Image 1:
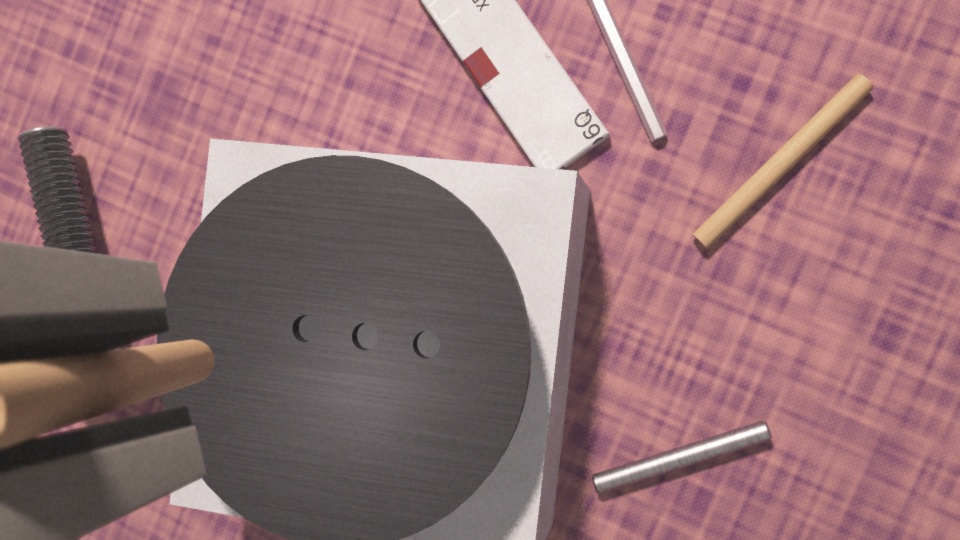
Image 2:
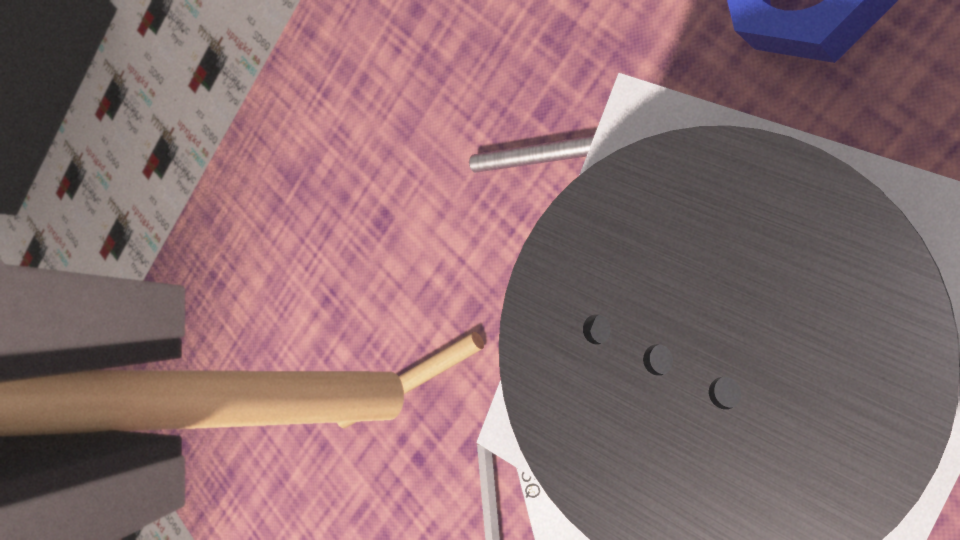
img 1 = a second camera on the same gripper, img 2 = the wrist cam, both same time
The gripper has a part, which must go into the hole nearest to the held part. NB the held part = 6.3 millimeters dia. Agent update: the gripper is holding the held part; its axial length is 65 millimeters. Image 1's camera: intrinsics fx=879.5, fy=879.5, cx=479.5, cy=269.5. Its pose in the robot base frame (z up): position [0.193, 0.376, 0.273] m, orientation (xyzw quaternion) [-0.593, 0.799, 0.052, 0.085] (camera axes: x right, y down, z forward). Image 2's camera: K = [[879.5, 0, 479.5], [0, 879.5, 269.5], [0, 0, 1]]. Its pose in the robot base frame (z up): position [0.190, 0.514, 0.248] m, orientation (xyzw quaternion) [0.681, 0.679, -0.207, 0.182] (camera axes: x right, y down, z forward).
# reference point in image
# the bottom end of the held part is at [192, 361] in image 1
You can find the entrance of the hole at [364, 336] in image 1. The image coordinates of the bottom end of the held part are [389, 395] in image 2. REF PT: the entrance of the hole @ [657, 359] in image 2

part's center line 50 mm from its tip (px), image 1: [48, 394]
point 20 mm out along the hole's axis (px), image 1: [335, 341]
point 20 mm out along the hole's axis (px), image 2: [621, 365]
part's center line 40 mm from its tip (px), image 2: [69, 401]
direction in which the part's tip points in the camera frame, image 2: [0.73, 0.08, 0.67]
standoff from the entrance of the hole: 88 mm
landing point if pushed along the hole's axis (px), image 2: [640, 359]
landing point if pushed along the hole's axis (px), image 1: [379, 331]
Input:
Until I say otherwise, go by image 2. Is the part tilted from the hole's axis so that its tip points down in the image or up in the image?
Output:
down
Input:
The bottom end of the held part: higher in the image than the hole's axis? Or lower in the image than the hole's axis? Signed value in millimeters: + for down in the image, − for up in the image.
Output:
-1
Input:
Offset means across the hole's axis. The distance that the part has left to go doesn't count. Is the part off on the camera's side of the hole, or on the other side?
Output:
the other side
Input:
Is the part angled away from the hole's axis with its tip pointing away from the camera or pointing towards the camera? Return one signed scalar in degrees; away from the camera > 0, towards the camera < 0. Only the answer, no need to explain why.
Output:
-15
